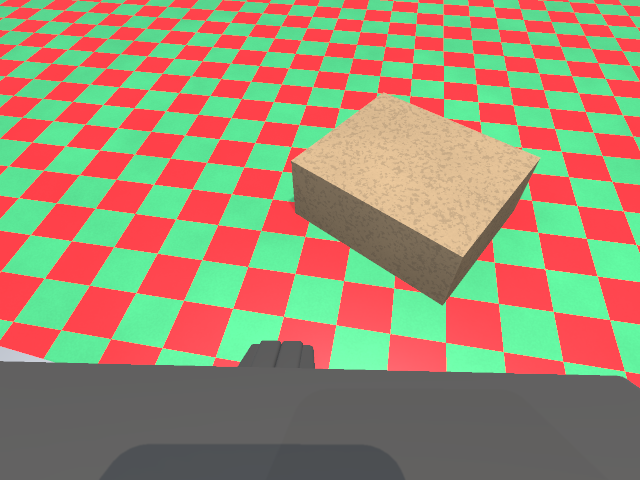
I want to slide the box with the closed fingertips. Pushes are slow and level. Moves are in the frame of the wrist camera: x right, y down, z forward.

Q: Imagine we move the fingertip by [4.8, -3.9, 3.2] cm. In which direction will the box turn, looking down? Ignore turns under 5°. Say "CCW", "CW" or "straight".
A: CCW

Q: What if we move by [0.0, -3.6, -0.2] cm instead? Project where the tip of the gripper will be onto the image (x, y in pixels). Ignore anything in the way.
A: [281, 253]
